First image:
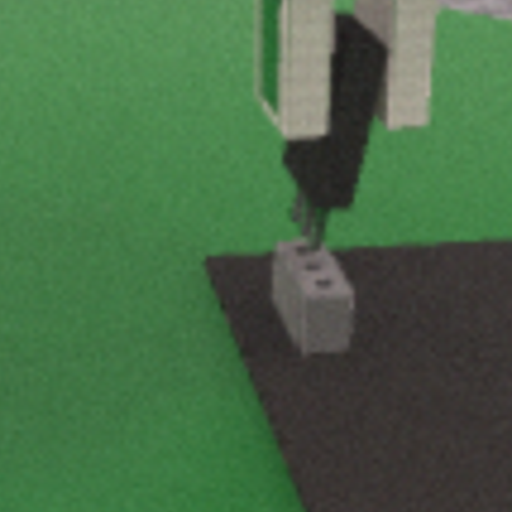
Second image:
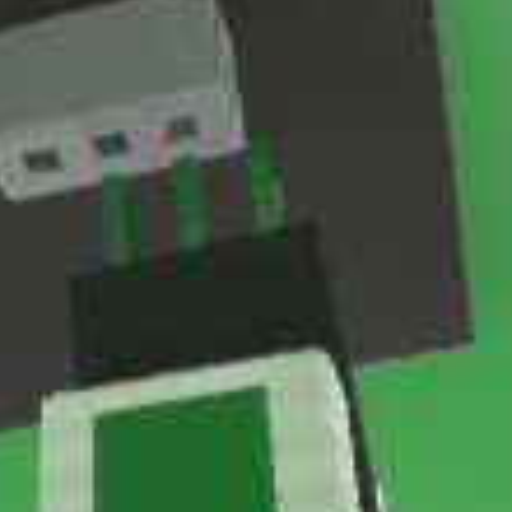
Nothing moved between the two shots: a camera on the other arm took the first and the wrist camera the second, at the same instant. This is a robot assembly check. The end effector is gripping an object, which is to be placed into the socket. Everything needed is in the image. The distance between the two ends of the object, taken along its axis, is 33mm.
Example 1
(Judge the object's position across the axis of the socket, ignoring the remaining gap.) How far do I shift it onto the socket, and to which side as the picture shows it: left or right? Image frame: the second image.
5.0 mm to the left

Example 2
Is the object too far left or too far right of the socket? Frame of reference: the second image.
right

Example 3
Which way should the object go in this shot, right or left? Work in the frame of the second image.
It should go left.

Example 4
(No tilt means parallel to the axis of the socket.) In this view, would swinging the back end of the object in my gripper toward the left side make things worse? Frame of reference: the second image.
No

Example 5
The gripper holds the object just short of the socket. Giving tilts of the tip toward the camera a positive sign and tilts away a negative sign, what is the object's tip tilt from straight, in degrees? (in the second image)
+8°

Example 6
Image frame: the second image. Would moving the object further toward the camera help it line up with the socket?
No

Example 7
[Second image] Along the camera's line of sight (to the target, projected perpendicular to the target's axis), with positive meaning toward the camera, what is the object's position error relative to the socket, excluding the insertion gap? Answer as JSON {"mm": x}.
{"mm": 1.5}

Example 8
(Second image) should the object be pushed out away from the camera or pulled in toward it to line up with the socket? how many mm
pushed out away from the camera, 1.5 mm
